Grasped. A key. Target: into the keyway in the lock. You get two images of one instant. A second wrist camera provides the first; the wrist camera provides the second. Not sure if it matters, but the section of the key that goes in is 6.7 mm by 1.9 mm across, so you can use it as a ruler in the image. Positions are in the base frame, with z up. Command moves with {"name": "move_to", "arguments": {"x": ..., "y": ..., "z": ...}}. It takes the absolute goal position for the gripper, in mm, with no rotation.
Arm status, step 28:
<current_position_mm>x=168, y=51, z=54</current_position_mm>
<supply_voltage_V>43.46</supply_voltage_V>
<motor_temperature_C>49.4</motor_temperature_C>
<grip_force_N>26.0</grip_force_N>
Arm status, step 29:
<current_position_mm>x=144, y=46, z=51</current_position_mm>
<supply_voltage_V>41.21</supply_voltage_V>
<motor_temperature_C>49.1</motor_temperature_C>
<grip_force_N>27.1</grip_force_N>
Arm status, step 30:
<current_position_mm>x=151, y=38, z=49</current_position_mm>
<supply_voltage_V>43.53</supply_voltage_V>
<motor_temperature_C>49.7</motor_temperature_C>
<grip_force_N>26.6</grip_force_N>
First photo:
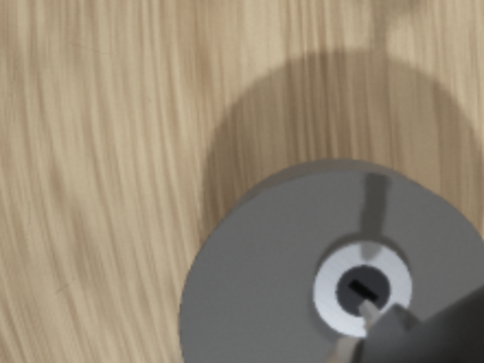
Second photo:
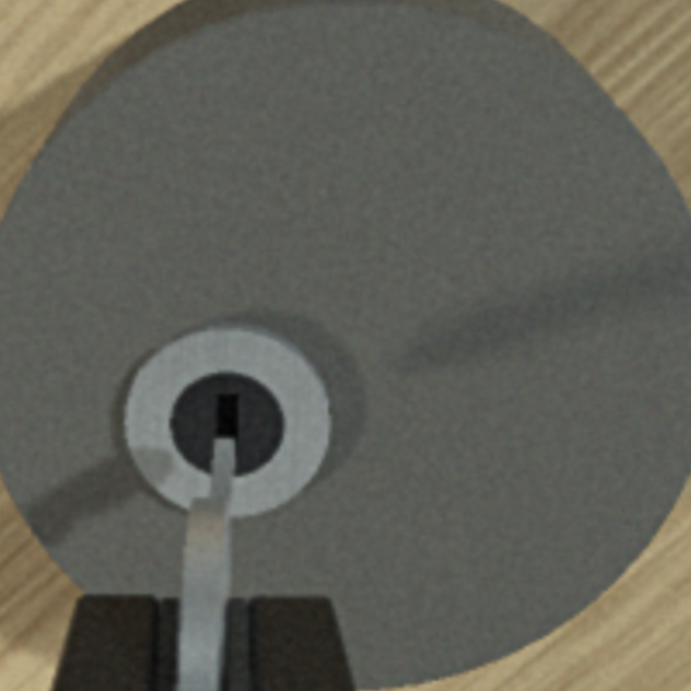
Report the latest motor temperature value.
49.7 C
